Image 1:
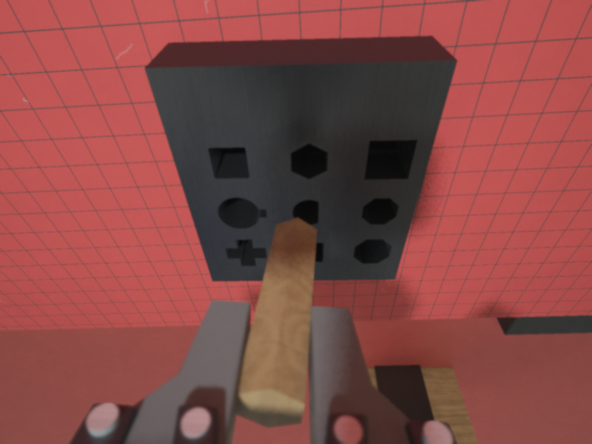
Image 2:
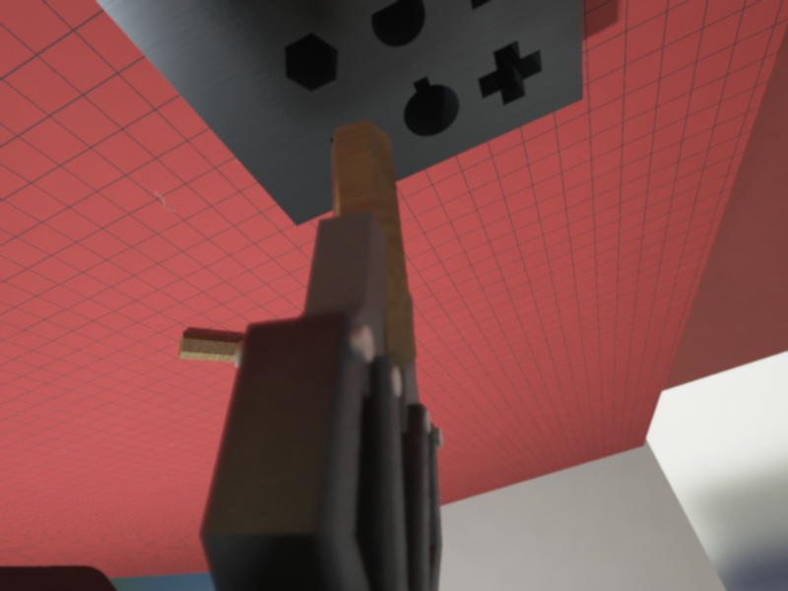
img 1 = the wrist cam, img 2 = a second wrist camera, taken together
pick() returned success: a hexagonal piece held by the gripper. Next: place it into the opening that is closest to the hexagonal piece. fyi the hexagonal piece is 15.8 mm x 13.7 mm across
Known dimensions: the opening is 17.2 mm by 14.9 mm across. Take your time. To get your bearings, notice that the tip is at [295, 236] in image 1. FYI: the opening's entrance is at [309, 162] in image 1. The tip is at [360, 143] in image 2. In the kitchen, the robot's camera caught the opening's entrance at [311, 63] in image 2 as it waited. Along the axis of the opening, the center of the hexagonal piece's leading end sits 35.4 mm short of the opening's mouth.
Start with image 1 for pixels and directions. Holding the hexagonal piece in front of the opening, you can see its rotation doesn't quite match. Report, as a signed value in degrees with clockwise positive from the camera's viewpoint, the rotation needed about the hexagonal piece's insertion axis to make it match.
-6 degrees
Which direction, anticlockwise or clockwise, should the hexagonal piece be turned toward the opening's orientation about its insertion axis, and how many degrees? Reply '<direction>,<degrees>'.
anticlockwise,6
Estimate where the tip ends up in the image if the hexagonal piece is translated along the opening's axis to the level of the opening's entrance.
[296, 176]
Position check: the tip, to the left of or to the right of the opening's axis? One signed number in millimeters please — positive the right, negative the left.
-5.4
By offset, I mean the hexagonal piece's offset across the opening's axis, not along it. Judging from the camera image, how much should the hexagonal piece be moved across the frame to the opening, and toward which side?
5.4 mm toward the right
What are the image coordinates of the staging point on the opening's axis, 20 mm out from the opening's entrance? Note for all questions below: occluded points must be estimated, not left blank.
[310, 192]
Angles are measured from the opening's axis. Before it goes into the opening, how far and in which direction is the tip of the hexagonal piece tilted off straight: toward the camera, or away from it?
9° away from the camera
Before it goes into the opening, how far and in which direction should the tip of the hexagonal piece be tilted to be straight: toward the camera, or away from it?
9° toward the camera
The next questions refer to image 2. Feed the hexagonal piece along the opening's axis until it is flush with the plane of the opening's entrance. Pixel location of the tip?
[340, 69]
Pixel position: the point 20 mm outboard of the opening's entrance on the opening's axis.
[319, 103]
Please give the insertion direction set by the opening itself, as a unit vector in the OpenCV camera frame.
[-0.20, -0.81, 0.55]
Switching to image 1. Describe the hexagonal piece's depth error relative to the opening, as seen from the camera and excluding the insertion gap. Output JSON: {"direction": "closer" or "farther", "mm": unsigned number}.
{"direction": "farther", "mm": 6.7}
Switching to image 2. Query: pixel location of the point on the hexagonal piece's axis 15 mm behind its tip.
[363, 190]
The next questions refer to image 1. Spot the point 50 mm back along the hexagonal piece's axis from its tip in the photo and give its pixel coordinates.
[274, 372]
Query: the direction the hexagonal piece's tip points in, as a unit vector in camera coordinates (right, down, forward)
[0.09, -0.57, 0.82]
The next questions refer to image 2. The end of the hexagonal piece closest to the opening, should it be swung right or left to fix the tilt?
It should be swung left.
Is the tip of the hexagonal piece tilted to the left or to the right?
The tip is tilted to the right.
